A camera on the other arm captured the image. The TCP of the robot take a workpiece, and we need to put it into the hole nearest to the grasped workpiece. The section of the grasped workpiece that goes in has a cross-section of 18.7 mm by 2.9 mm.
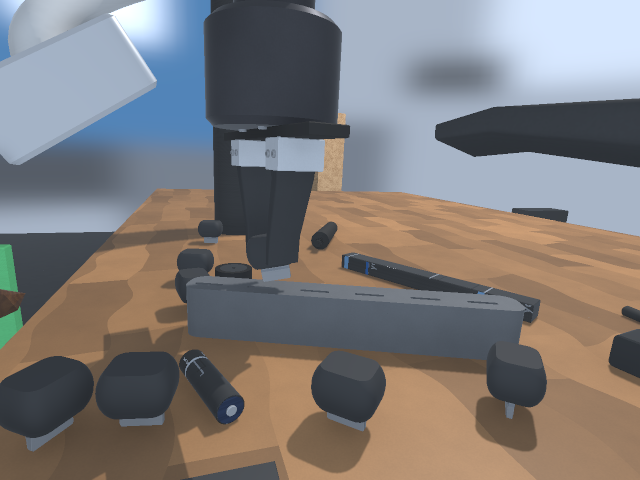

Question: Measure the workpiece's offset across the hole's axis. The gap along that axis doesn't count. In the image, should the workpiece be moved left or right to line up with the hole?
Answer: Left
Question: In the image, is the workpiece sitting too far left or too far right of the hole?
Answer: Right
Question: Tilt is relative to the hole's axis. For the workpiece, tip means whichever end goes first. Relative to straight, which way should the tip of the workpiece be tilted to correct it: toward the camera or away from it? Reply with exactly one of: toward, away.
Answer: away
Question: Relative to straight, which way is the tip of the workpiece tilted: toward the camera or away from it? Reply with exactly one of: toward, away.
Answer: toward
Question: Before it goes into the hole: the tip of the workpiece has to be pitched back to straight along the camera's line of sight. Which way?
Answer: Away from the lens
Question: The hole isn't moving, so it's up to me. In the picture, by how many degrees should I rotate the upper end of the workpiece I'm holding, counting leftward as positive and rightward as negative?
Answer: -11°
